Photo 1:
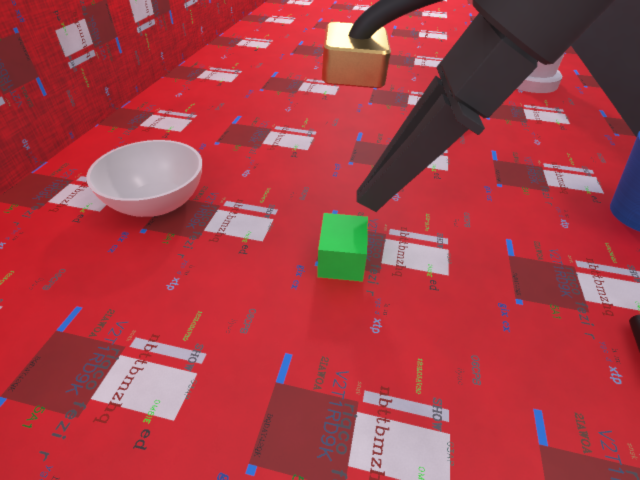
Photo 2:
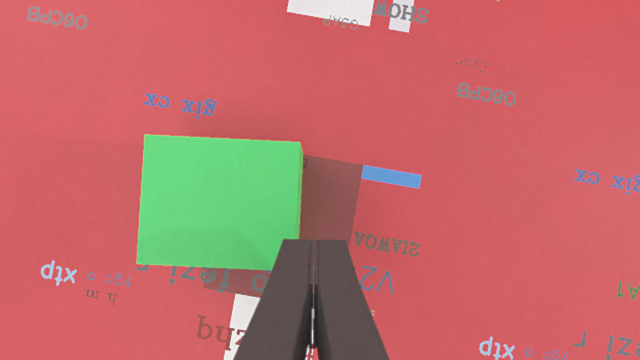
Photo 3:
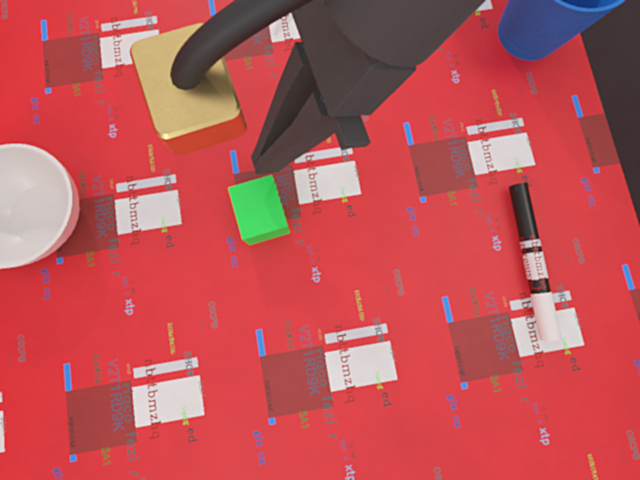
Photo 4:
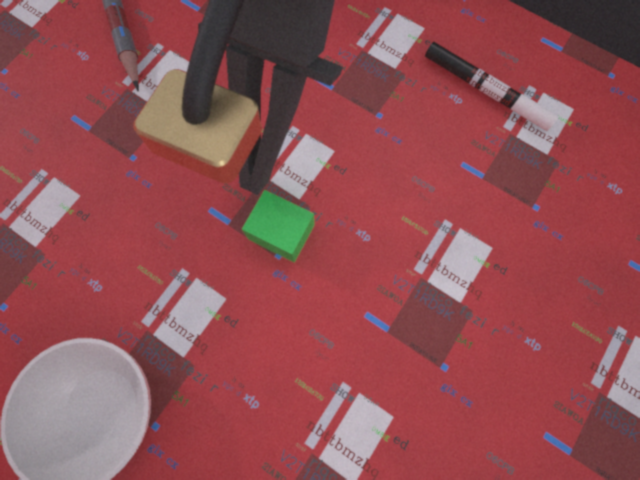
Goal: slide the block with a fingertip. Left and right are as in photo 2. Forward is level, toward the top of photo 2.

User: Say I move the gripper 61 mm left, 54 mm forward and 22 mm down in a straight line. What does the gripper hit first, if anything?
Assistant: The block
